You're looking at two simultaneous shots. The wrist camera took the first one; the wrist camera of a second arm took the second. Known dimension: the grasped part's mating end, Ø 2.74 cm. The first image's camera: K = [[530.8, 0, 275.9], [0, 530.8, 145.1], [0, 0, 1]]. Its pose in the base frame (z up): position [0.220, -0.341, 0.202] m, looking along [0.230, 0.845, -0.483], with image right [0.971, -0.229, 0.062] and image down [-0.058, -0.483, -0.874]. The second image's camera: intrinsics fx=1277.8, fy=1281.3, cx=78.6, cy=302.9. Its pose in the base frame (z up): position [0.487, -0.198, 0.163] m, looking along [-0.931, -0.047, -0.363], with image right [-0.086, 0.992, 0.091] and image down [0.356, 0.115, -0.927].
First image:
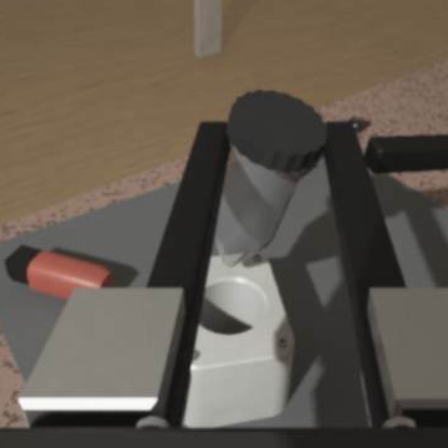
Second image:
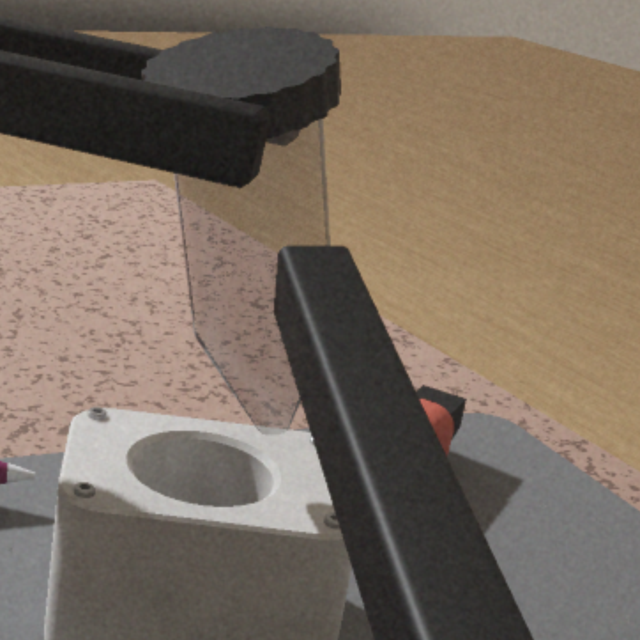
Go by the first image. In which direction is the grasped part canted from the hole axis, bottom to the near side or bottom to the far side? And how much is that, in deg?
far side, 11°
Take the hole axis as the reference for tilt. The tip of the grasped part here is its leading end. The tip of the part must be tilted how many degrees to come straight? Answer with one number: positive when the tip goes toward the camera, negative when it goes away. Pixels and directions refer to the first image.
+11°
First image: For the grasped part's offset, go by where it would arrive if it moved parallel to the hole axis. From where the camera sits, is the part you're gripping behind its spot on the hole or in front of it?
Behind
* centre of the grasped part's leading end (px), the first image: [229, 260]
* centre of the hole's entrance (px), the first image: [229, 304]
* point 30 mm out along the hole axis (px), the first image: [231, 248]
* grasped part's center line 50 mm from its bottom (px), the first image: [259, 178]
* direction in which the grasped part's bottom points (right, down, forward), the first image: [-0.27, 0.74, 0.62]
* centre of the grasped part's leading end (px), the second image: [273, 425]
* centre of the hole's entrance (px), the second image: [203, 466]
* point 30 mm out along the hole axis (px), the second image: [222, 334]
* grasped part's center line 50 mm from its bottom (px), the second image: [252, 206]
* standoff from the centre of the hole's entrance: 12.2 mm
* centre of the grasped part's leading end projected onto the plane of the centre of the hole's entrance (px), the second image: [264, 478]
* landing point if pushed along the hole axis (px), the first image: [229, 282]
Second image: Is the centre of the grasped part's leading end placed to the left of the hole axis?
no
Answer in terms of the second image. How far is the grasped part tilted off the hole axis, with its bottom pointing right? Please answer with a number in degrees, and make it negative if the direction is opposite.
12
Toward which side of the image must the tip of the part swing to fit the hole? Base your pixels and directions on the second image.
Left
